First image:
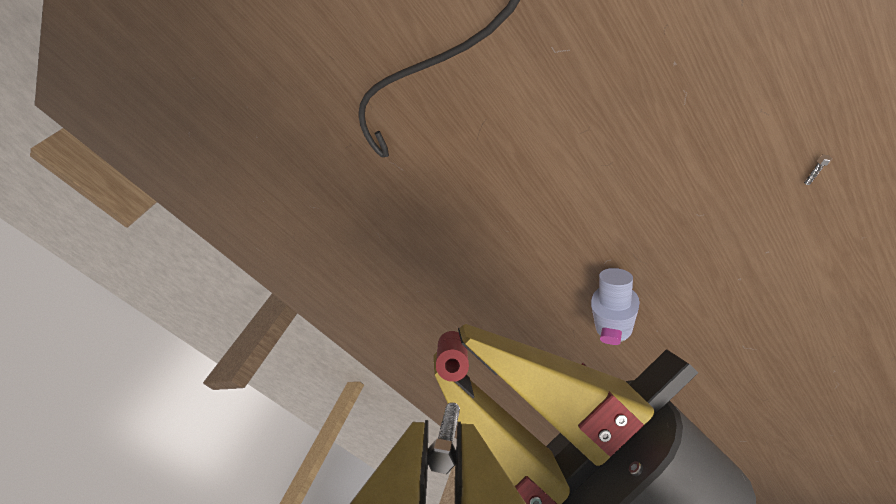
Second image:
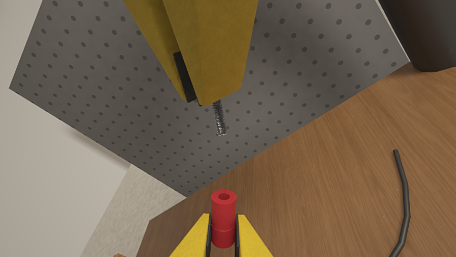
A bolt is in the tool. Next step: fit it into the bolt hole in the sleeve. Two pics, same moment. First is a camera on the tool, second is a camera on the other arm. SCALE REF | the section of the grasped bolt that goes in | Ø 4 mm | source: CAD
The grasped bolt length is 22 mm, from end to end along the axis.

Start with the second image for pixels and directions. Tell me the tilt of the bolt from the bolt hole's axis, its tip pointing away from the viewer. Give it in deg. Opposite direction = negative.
0

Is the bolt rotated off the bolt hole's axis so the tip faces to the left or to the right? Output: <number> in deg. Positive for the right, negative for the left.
11

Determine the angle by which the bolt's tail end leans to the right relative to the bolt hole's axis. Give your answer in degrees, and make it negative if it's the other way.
-11
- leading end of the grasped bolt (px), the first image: (452, 408)
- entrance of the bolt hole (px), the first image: (452, 365)
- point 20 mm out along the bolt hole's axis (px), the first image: (452, 389)
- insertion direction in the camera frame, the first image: [0.02, -0.10, 0.99]
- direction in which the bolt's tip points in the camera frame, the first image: [0.15, -0.23, 0.96]
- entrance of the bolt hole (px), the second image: (223, 196)
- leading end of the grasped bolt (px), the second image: (222, 133)
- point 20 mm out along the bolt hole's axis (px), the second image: (224, 155)
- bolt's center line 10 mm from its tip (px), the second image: (217, 109)
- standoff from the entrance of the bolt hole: 29.6 mm
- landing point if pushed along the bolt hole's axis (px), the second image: (221, 197)
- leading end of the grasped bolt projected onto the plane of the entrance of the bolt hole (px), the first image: (452, 369)
